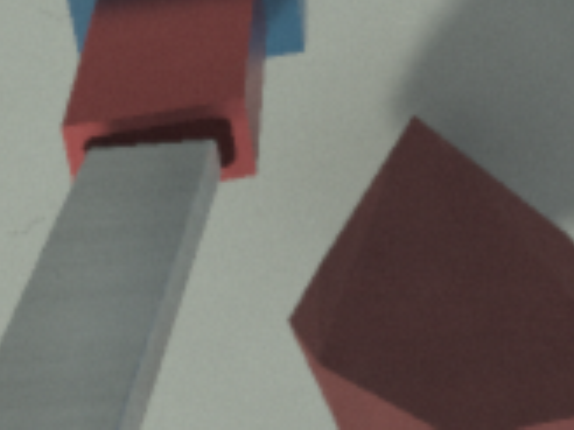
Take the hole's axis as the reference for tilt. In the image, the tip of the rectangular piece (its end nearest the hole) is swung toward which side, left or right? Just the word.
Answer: right
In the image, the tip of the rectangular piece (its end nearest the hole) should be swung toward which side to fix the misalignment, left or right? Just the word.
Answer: left
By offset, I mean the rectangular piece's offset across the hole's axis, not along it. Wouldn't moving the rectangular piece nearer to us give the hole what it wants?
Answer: No
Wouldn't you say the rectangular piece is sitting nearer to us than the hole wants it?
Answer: Yes
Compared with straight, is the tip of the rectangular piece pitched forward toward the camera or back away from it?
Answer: The tip is pitched forward toward the camera.
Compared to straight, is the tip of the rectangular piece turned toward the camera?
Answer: Yes
